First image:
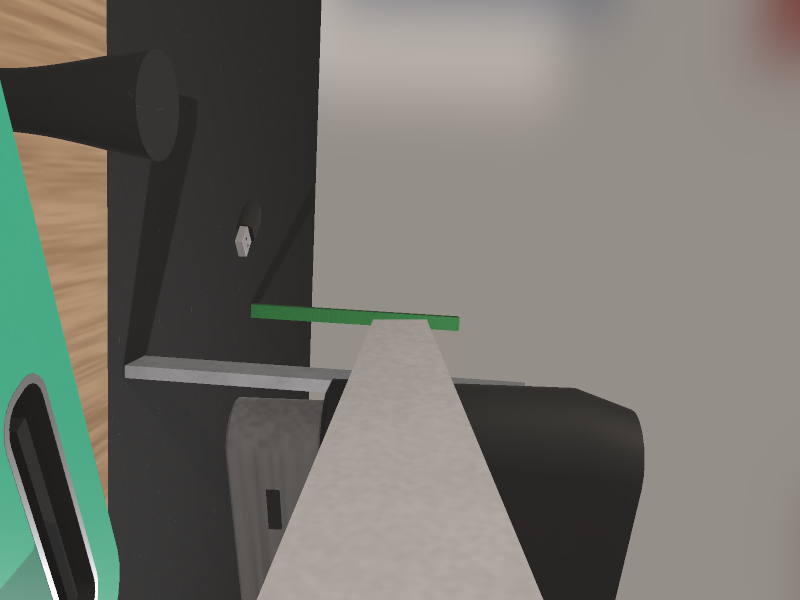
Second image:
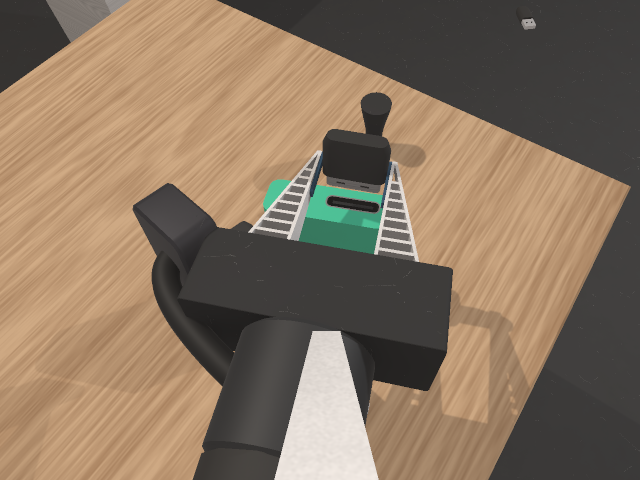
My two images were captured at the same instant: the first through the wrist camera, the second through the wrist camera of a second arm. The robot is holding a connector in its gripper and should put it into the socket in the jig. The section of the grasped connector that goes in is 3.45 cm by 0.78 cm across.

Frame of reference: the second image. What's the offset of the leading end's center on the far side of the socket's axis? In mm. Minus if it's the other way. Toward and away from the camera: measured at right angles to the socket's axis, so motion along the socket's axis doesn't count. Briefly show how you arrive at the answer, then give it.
The second image: leading end at [353, 184], socket at [352, 204]
The first image: leading end at [243, 532], socket at [57, 520]
Let g be the gap along the axis, d the offset away from the second image's camera, and s the offset to the right in the second image
s ≈ -0.3 mm
In the second image it looks 12.3 mm out along the axis: 0.64 g + 0.77 d = 12.3
In the first image it looks 19.2 mm out along the axis: 0.93 g + 0.22 d + 0.3 s = 19.2
Solving: g = 21.1 mm, d = -1.6 mm
So: -1.6
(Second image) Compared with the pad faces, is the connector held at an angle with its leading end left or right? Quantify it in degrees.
2 deg left
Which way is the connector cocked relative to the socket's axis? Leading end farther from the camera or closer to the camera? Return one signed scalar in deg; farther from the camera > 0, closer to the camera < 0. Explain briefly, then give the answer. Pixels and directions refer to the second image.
If it were straight, the connector would be seen about 42° from end-on
It's seen about 41° from end-on
Its rear end leans 42 - 41 = 1° closer to the camera, so its leading end points farther from the camera
So: 1
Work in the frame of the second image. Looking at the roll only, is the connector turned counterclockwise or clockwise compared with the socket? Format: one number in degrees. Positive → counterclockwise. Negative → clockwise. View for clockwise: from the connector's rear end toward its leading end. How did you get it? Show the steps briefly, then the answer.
Across its leading end, its midline runs from [326, 180] to [380, 189]
Matched to the socket, that would run from [326, 180] to [380, 189]
So it's rolled about 0°
So: 0
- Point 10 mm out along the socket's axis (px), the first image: [146, 520]
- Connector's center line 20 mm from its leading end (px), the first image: [424, 539]
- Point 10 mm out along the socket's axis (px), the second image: [353, 194]
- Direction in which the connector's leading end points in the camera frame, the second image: [-0.01, 0.57, 0.82]
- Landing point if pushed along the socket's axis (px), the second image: [352, 206]
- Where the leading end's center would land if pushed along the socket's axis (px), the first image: [51, 531]
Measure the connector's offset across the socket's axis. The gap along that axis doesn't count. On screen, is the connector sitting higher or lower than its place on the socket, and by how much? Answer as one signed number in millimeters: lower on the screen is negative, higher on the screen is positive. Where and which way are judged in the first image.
-1.2 mm
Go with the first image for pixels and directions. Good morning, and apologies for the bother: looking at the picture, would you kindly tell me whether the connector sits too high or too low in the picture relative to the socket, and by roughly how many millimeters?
Too low, by 1.2 mm
